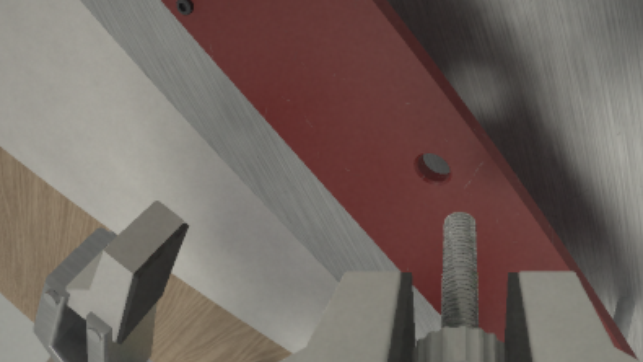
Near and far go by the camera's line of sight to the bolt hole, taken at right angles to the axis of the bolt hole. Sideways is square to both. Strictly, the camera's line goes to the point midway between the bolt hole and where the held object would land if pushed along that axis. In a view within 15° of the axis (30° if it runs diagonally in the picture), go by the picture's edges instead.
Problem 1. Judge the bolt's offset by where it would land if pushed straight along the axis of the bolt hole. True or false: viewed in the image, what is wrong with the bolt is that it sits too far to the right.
True

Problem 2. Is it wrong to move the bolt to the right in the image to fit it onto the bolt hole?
Yes

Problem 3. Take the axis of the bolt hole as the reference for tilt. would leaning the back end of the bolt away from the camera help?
yes

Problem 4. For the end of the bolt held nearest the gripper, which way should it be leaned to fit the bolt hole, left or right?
left
